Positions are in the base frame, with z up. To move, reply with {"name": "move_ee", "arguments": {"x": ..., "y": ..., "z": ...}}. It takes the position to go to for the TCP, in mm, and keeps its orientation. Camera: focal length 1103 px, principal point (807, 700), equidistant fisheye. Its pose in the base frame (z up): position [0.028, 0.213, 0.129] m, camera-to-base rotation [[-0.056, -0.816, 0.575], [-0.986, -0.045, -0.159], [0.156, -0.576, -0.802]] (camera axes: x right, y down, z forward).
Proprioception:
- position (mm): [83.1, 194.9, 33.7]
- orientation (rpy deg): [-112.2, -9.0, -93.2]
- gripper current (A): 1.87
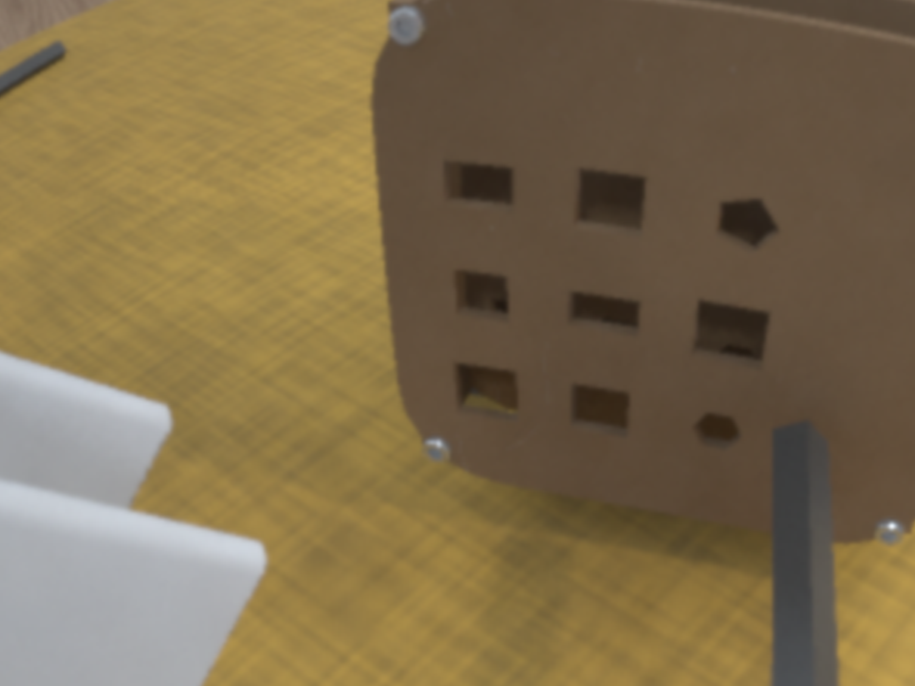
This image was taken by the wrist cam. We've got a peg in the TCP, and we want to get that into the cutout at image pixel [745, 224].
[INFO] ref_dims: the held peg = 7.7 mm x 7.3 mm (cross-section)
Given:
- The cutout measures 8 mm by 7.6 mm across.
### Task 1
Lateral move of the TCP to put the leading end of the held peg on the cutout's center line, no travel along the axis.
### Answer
{"name": "move_ee", "arguments": {"x": 85.1, "y": 206.0, "z": 62.2}}
